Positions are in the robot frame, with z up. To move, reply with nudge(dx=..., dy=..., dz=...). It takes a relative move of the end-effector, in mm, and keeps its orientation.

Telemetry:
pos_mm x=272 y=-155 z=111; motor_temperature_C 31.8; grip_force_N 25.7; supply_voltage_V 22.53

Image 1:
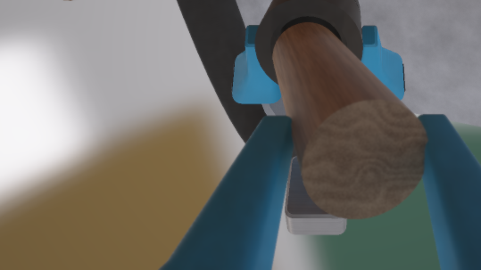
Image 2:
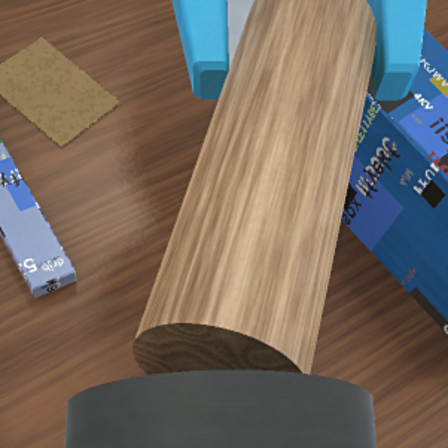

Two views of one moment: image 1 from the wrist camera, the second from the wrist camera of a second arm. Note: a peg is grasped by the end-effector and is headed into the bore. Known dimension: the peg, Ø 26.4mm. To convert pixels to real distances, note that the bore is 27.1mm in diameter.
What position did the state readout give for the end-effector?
x=272 y=-155 z=111
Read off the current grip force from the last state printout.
25.7 N
